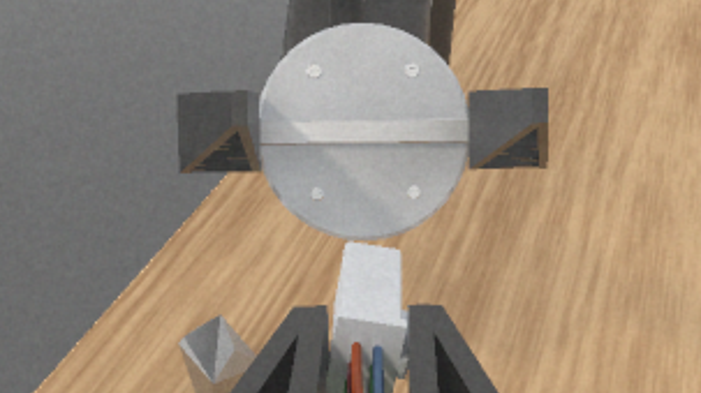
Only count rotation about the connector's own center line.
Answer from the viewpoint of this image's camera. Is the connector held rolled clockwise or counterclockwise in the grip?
clockwise
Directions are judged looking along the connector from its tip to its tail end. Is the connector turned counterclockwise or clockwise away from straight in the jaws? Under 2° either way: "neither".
counterclockwise
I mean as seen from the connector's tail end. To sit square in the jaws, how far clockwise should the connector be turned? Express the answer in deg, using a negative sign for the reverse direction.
-11
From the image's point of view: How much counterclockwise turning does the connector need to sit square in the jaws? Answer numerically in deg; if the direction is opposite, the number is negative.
11
